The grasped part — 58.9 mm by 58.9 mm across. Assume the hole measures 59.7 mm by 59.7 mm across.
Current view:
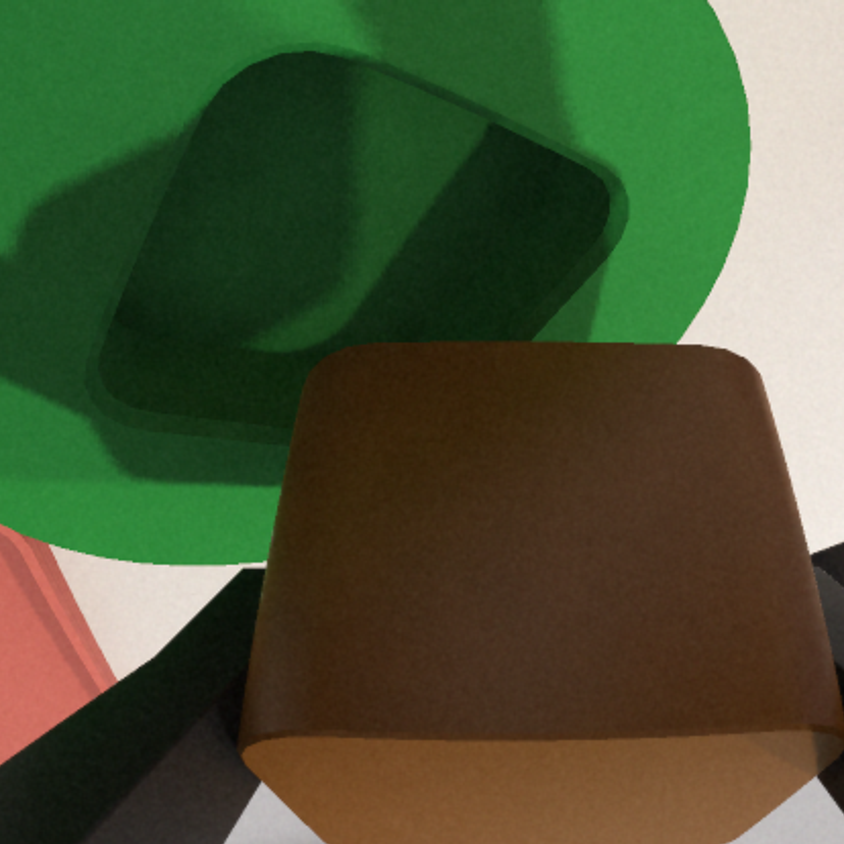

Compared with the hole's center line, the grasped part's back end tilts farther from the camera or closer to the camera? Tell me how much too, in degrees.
11 deg closer
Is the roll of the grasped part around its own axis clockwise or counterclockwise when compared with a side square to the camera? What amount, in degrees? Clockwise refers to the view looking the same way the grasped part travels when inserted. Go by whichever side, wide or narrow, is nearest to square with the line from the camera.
3 deg clockwise
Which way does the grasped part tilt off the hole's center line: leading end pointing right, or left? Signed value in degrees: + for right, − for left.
18
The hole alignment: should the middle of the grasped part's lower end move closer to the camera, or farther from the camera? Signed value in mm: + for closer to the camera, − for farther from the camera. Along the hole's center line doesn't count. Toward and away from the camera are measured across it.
24.5
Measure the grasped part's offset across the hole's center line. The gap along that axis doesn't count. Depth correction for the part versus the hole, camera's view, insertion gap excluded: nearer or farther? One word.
nearer
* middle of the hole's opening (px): (357, 299)
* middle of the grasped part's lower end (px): (531, 491)
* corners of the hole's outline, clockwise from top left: (252, 30), (645, 203), (419, 453), (82, 415)
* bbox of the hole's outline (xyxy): [82, 30, 645, 453]
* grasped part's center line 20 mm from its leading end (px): (534, 615)
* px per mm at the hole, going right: 7.5
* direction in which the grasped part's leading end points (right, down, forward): [0.00, -0.81, 0.59]
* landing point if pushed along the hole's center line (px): (477, 367)
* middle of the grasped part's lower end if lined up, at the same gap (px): (405, 440)
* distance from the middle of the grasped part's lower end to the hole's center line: 27.6 mm
